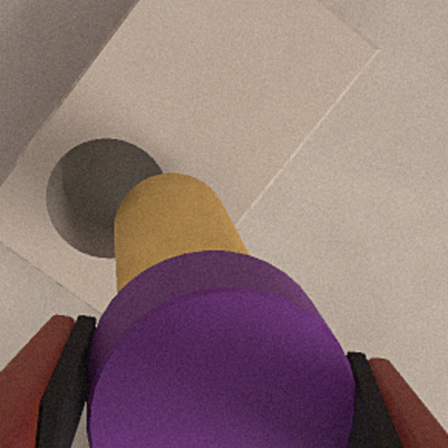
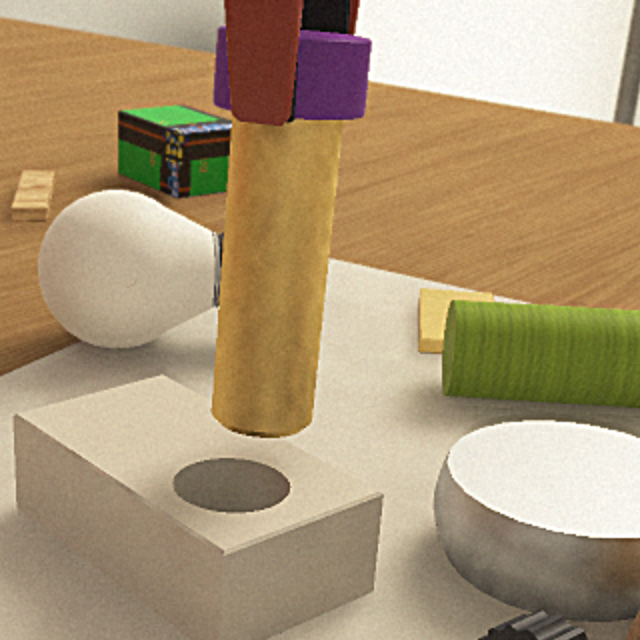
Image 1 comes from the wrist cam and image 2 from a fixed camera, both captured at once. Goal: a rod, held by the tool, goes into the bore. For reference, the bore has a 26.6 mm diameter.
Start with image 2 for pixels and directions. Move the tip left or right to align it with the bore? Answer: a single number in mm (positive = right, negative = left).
-6
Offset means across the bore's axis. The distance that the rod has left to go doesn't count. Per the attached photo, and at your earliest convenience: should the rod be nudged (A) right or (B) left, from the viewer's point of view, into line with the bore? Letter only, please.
B
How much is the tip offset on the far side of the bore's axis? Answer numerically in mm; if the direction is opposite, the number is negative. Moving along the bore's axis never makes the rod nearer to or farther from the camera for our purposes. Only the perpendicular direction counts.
13
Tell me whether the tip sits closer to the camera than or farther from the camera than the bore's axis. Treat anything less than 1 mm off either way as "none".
farther
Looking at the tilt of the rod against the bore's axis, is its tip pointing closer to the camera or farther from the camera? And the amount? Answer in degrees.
5 deg closer
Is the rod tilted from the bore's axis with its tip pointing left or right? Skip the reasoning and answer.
left
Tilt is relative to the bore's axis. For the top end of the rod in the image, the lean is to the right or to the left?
right
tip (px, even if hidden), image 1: (170, 226)
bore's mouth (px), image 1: (107, 199)
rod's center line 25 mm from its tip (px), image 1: (180, 262)
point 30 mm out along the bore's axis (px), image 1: (93, 235)
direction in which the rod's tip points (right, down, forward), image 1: [-0.13, -0.25, 0.96]
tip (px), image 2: (261, 423)
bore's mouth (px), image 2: (231, 484)
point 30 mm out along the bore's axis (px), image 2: (237, 360)
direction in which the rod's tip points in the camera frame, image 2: [-0.07, 0.92, 0.38]
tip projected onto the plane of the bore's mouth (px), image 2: (259, 460)
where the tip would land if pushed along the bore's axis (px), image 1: (171, 215)
